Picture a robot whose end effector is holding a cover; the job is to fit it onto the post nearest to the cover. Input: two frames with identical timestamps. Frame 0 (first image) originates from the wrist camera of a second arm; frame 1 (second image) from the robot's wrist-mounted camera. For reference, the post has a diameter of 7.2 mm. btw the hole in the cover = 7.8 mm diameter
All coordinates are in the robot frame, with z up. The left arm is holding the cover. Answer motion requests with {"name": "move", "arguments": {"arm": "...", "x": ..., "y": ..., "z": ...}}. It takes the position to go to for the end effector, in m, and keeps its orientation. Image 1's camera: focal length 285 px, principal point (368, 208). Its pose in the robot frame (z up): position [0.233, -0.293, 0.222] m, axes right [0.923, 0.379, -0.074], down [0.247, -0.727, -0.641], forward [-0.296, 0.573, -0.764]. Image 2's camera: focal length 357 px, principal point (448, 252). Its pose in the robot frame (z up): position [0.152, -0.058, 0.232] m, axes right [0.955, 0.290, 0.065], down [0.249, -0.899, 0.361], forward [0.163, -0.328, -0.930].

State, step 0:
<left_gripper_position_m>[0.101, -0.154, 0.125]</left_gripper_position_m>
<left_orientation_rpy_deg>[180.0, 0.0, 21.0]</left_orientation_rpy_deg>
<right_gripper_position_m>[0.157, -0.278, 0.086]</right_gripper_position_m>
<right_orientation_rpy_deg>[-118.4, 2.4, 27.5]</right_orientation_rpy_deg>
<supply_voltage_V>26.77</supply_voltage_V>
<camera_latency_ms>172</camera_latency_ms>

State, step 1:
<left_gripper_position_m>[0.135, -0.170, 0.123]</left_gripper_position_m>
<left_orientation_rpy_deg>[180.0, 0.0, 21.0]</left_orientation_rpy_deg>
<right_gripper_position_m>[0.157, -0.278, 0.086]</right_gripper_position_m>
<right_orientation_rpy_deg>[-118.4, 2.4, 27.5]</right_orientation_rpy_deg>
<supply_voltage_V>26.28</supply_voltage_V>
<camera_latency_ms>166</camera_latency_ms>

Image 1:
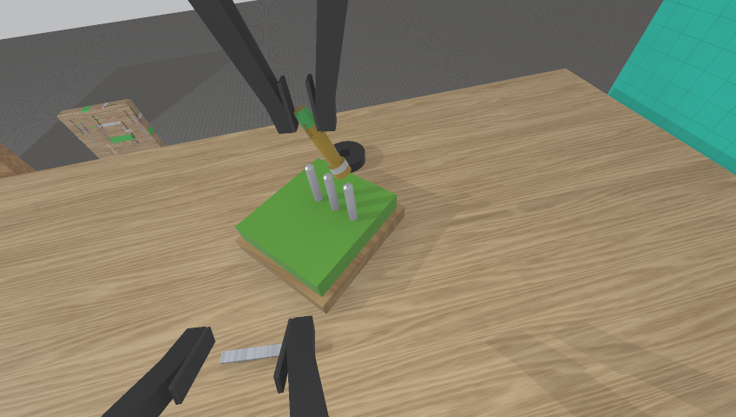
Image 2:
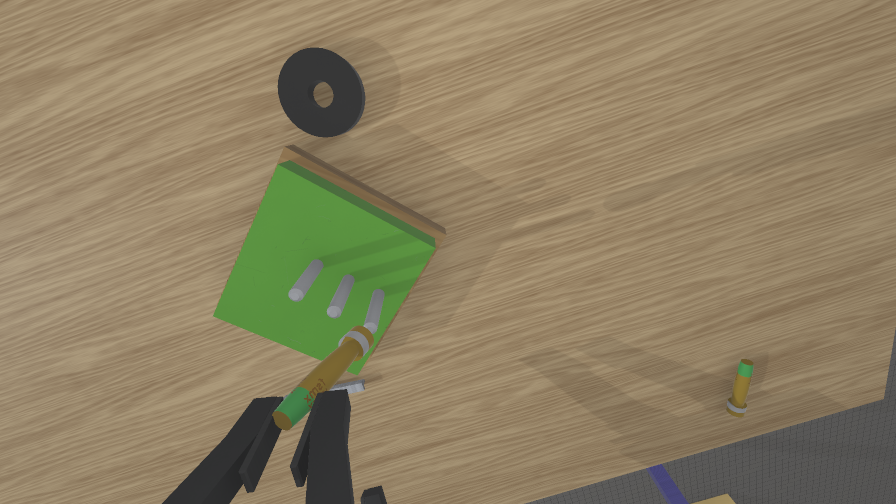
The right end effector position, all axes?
[0.157, -0.278, 0.086]
